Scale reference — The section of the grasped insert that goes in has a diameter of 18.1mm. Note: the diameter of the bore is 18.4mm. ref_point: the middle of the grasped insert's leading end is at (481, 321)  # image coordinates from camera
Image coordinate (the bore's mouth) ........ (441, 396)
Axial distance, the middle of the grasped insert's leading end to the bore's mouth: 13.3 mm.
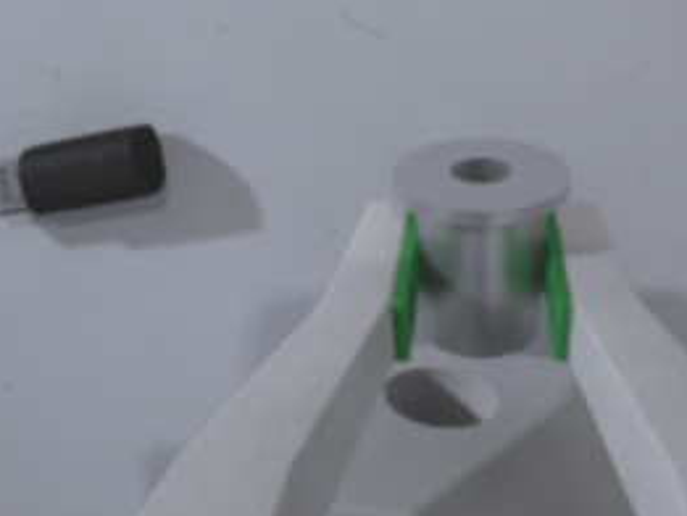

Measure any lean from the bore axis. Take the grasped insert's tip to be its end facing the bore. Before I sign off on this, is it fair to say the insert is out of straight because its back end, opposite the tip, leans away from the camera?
No
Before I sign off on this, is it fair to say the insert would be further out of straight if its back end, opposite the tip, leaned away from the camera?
No
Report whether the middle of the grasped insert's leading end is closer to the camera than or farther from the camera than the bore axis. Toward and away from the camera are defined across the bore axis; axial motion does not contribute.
farther
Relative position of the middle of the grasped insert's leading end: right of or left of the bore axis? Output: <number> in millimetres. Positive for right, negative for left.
4.6
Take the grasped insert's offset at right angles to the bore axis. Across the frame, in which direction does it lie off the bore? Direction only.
right
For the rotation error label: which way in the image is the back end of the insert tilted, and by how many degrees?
Left, 7°
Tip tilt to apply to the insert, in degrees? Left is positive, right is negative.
+7°
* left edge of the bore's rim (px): (383, 387)
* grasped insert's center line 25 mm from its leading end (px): (481, 170)
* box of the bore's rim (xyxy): [382, 368, 499, 428]
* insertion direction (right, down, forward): [-0.13, 0.97, 0.21]
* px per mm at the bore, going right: 6.4
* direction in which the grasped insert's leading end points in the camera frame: [0.00, 0.92, 0.40]
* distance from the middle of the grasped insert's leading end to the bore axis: 4.8 mm
